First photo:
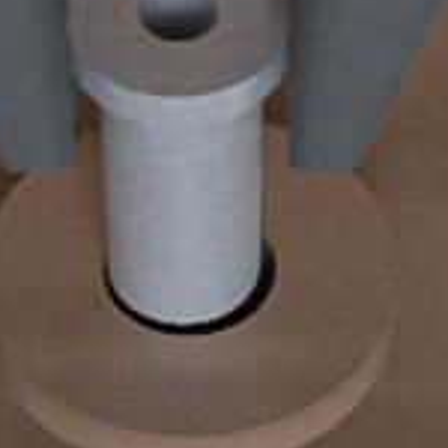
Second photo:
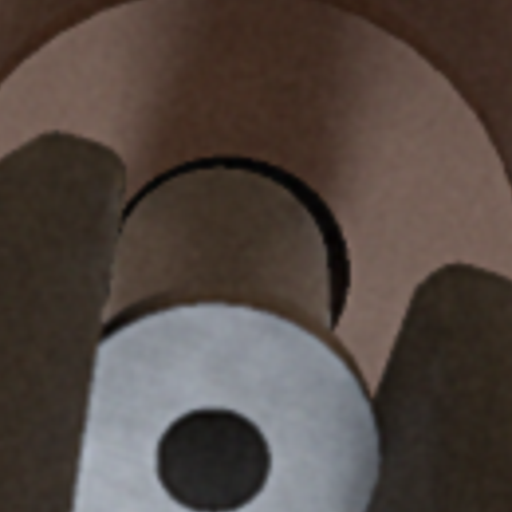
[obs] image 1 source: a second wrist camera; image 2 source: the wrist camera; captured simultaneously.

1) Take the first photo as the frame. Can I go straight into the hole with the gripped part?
Yes. It's lined up and straight, so guide it straight in.
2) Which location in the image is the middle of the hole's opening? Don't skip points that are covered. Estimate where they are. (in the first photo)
(189, 267)
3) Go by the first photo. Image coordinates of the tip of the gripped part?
(183, 264)
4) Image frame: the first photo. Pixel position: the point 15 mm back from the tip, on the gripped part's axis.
(179, 63)
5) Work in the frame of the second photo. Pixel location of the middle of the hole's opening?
(226, 273)
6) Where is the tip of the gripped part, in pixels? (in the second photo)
(220, 270)
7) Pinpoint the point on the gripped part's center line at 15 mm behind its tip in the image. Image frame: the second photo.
(214, 421)
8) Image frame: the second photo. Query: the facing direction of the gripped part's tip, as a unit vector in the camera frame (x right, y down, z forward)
[0.00, -0.32, 0.95]
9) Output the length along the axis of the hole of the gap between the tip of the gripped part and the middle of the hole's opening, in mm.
0 mm
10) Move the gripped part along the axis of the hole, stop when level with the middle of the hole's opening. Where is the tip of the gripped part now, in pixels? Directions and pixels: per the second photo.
(220, 268)
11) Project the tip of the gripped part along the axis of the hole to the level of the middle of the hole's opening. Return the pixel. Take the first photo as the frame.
(183, 266)
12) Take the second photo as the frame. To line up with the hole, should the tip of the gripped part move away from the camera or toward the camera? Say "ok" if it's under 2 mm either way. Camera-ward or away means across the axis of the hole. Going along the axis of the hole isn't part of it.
ok
